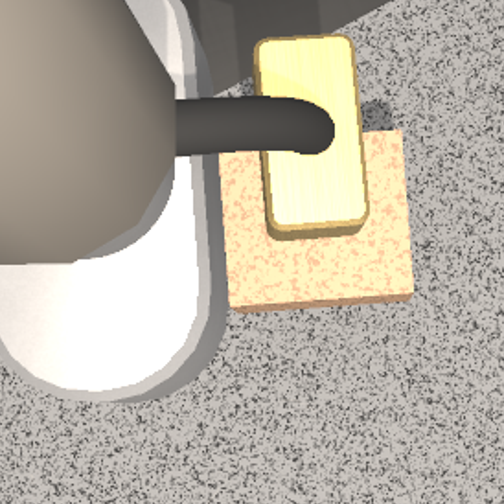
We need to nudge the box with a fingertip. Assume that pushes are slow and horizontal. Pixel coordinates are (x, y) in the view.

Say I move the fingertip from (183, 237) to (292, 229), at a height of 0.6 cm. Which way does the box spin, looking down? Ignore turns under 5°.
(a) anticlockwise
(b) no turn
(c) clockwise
b
